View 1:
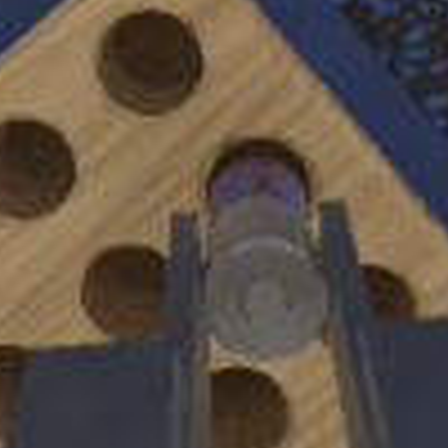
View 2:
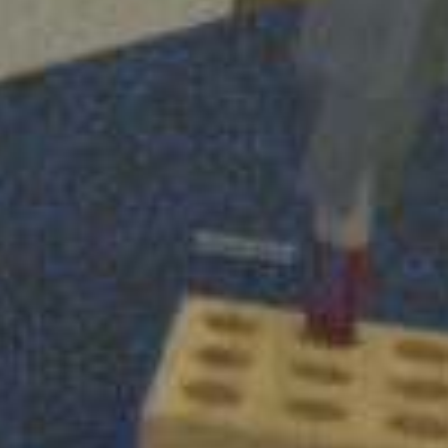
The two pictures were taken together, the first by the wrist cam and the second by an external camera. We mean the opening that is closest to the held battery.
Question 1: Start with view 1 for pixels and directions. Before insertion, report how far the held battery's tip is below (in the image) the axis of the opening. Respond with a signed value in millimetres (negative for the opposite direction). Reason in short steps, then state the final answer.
Tip at (256, 202), opening at (259, 192)
Gap along the axis ≈ 2.4 mm
Pushed straight in, it lands at (256, 198)
Its miss has a component of 6.1 px toward the bottom of the picture
Scale that way ≈ 6.38 px/mm
Offset = 6.1 / 6.38 = 1.0 mm
Answer: 1.0
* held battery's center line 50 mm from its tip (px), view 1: (265, 302)
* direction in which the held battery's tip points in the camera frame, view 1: [0.04, -0.13, 0.99]
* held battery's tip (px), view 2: (330, 329)
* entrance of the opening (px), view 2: (327, 336)
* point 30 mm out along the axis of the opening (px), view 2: (340, 234)
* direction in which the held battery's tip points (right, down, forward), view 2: [-0.03, 0.96, 0.29]
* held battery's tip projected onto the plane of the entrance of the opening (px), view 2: (329, 337)
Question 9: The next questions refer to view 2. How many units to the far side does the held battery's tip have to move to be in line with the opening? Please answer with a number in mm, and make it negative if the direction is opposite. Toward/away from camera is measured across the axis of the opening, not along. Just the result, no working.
0.9
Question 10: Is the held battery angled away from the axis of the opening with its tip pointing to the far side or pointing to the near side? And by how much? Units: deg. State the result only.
near side, 1°
